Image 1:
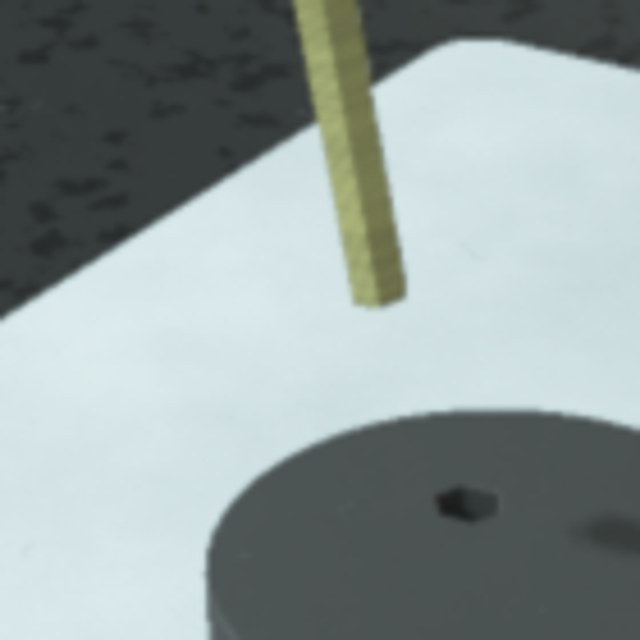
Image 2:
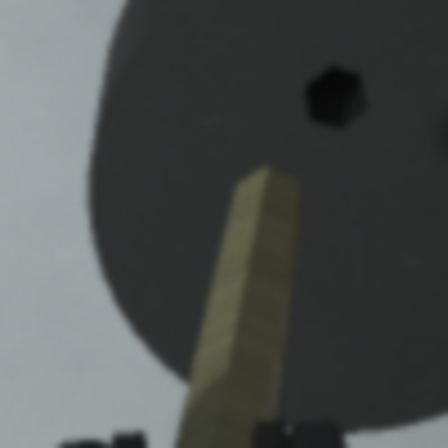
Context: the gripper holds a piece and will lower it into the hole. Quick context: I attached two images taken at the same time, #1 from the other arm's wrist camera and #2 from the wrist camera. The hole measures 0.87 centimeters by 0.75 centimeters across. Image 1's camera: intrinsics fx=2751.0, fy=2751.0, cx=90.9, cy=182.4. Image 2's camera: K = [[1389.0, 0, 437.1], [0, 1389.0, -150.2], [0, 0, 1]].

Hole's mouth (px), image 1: [468, 503]
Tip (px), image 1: [380, 295]
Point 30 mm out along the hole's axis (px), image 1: [467, 285]
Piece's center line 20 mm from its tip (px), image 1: [352, 145]
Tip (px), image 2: [269, 197]
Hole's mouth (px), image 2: [337, 97]
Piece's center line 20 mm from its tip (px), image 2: [251, 295]
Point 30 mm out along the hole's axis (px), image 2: [369, 196]
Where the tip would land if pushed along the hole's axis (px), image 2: [255, 102]
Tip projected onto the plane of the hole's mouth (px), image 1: [384, 500]
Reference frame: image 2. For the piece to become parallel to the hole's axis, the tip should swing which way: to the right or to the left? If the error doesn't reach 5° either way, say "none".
Left
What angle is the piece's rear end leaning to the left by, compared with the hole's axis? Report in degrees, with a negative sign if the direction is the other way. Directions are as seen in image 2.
+8
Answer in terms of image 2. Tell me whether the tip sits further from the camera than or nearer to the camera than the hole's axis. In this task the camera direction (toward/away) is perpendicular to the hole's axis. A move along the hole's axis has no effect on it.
Nearer
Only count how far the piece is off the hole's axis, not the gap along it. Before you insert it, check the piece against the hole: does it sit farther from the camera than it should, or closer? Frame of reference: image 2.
Closer
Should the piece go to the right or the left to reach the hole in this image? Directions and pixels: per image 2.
The right
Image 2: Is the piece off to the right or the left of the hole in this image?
The left
